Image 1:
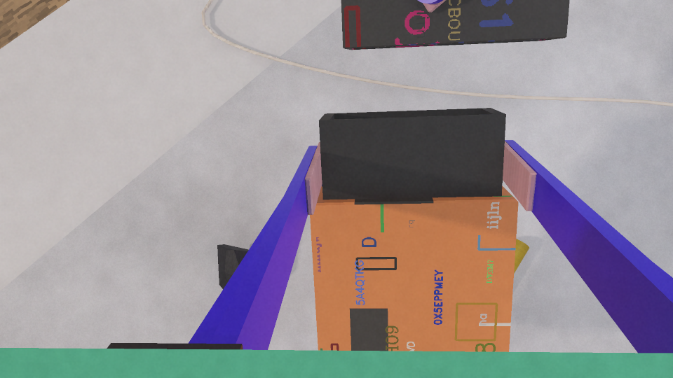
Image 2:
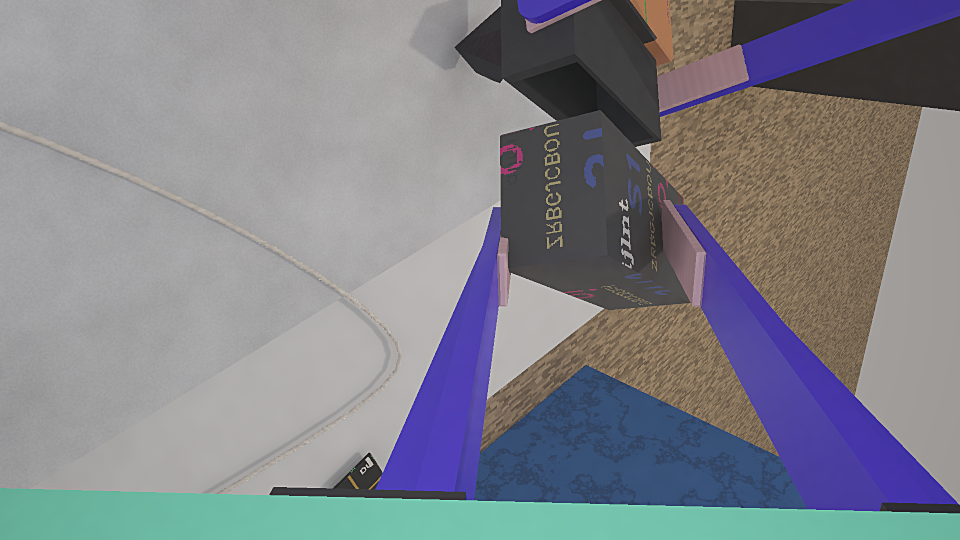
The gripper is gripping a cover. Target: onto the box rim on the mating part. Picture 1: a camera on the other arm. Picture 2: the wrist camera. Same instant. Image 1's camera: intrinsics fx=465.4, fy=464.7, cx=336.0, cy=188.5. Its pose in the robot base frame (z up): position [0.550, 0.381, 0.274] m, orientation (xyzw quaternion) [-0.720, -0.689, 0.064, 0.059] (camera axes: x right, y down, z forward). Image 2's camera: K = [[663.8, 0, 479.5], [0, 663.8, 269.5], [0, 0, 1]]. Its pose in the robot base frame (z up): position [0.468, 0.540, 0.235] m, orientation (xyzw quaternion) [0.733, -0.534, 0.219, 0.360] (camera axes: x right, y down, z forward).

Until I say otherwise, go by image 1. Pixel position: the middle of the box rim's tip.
(408, 113)

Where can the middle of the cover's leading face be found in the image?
(447, 44)

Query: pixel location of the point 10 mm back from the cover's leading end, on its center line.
(447, 6)

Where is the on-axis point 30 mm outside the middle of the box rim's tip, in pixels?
(408, 10)

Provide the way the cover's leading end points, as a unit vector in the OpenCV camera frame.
[0.04, 0.96, 0.27]

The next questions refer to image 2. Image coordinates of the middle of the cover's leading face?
(602, 169)

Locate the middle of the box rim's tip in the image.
(589, 112)

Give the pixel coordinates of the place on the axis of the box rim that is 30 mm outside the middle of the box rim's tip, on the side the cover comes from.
(594, 228)

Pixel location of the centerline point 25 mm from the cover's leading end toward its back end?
(607, 278)

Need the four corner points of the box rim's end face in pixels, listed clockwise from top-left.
(501, 77), (575, 53), (661, 140), (600, 155)

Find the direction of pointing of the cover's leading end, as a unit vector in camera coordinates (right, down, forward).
[0.00, -0.98, 0.22]

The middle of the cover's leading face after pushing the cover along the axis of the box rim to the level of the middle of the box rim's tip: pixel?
(599, 88)

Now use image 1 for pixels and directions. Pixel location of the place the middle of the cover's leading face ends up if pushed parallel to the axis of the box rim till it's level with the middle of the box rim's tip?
(445, 115)

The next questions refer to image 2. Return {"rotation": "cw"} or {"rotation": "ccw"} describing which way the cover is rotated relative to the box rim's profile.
{"rotation": "cw"}

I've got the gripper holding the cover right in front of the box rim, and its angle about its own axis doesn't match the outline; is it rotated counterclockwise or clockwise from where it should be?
It's rotated 3° clockwise from where it should be.

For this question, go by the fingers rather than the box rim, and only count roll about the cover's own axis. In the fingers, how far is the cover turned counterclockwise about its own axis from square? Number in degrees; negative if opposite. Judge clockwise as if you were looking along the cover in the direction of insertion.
+26

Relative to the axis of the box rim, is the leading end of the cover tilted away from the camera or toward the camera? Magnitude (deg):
0°

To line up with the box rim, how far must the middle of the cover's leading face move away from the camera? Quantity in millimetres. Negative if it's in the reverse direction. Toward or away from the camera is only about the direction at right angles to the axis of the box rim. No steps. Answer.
+12

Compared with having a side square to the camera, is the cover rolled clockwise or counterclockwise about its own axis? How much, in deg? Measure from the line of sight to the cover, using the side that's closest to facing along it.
Counterclockwise, 20°

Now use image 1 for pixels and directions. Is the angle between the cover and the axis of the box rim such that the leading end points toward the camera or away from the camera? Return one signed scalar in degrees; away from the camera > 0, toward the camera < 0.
0

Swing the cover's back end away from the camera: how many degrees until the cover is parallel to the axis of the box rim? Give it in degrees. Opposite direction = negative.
0
